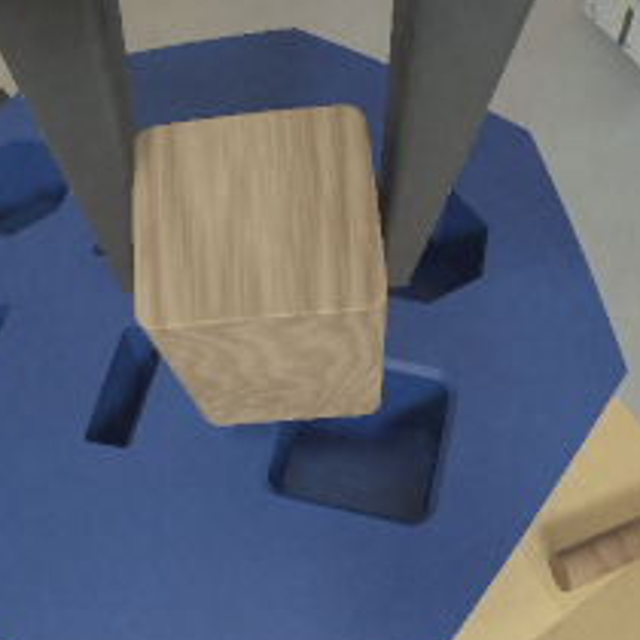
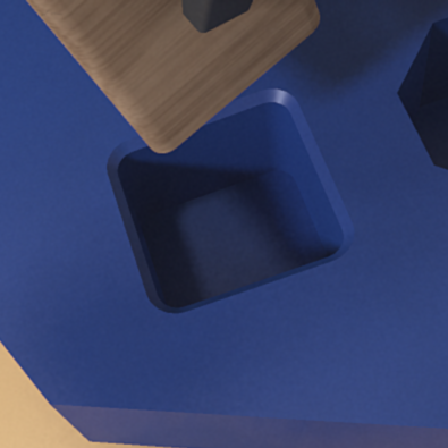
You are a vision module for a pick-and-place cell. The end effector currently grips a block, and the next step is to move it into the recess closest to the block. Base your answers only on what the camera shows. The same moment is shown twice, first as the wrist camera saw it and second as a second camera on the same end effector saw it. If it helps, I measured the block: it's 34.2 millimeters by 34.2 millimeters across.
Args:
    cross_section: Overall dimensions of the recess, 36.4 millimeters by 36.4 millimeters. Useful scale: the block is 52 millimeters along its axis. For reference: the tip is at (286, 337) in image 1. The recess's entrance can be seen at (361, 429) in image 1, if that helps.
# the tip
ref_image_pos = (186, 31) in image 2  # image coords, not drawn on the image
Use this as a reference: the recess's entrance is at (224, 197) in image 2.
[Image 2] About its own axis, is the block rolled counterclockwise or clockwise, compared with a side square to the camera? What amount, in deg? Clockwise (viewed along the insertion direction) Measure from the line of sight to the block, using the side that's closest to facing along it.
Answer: 9 degrees counterclockwise

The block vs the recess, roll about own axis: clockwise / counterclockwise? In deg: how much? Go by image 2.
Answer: 16 degrees counterclockwise

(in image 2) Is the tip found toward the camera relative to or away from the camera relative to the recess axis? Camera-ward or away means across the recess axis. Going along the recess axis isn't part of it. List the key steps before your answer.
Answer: Image 2: tip at (186, 31), recess at (224, 197)
Image 1: tip at (286, 337), recess at (361, 429)
Let g be the gap along the axis, d the offset away from image 2's camera, and s the offset to the right in image 2
s ≈ -0.1 mm
In image 2 it looks 28.9 mm out along the axis: 0.48 g + 0.88 d = 28.9
In image 1 it looks -16.1 mm across the axis (right is positive): -0.97 d + 0.24 s = -16.1
Solving: g = 29.8 mm, d = 16.6 mm
Final answer: away

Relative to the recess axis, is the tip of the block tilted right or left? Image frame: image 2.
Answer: right

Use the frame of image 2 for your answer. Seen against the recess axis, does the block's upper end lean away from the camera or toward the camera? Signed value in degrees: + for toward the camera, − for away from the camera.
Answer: 1

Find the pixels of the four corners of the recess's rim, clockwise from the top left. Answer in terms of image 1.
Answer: (301, 347), (453, 379), (425, 521), (262, 484)

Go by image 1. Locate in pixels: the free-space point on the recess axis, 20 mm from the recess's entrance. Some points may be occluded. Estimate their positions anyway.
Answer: (365, 386)

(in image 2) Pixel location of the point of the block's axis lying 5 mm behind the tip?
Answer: (176, 15)

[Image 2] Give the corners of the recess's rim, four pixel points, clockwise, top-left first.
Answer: (110, 154), (282, 90), (351, 244), (161, 310)

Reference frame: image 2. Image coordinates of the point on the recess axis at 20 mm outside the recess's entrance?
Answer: (211, 142)

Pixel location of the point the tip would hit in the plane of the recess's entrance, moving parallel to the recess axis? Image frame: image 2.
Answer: (207, 126)

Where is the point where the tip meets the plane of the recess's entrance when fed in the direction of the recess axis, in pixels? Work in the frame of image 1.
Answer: (292, 407)
